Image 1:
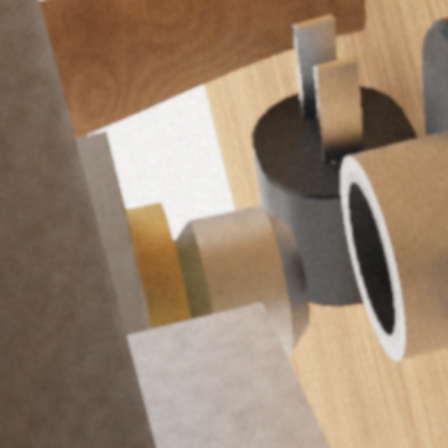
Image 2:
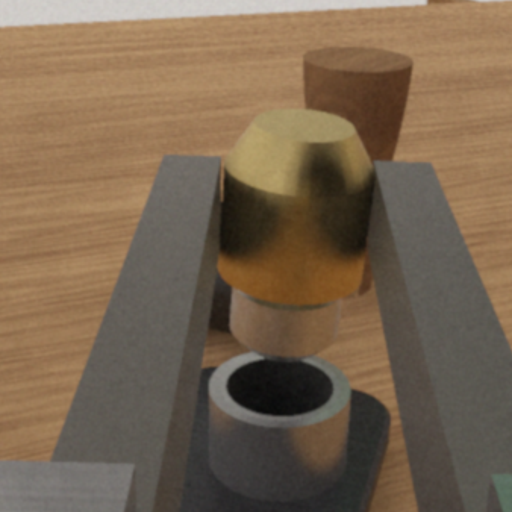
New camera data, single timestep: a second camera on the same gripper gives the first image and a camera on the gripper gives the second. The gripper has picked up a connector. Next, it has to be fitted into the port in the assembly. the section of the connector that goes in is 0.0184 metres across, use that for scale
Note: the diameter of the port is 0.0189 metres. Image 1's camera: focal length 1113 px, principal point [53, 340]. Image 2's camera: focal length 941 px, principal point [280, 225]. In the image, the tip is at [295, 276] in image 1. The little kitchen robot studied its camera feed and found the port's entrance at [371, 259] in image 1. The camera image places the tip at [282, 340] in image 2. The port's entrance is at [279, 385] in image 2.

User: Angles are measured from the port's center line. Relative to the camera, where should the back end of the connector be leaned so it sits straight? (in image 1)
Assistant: Away from the camera
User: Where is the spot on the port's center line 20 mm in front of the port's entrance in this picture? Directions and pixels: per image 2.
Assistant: [283, 283]
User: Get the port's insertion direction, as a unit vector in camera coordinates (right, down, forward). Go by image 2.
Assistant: [-0.03, 0.92, 0.39]
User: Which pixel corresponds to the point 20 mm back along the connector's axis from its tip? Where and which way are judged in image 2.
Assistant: [293, 235]
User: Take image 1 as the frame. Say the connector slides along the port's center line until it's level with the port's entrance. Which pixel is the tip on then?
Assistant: [370, 257]
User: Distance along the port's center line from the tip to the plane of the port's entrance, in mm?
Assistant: 9.0 mm
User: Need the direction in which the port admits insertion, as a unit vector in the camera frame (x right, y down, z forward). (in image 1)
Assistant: [0.97, -0.24, -0.10]
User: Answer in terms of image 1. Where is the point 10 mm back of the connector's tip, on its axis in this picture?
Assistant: [212, 293]
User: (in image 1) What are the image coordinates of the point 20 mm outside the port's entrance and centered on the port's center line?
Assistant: [205, 299]
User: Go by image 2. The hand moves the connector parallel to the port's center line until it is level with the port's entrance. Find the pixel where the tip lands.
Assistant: [280, 385]
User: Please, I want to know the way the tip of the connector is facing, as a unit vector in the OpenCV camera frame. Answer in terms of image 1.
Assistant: [0.98, -0.20, -0.05]
